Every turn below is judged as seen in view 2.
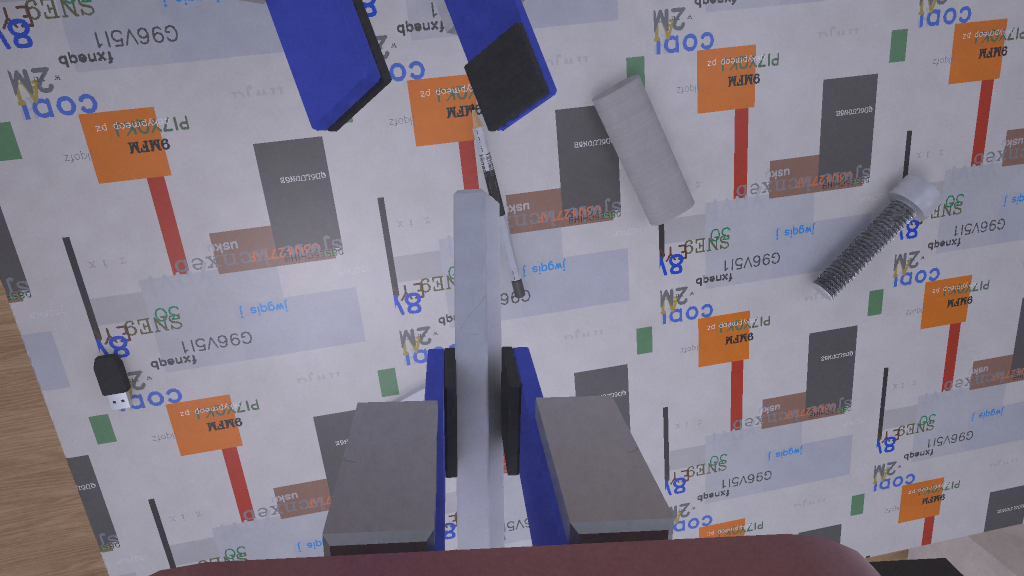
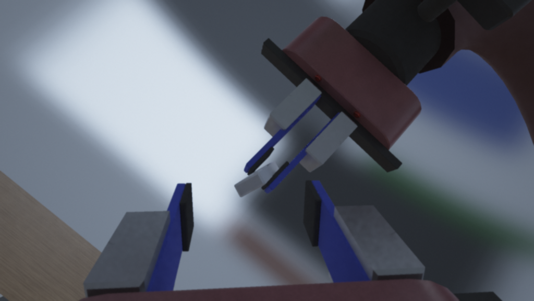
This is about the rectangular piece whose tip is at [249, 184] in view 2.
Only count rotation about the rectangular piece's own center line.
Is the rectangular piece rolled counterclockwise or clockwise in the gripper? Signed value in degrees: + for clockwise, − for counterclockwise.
17
